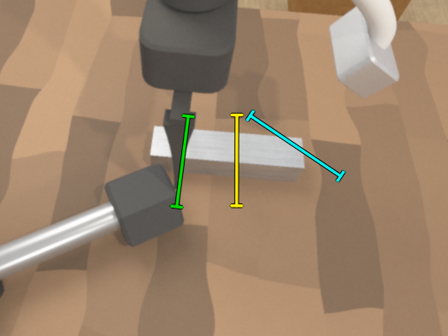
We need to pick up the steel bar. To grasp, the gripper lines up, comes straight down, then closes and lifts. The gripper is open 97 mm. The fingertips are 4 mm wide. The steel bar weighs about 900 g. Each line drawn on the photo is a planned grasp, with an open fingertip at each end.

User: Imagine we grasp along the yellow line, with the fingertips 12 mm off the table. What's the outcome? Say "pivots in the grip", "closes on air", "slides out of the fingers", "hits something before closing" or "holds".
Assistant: holds
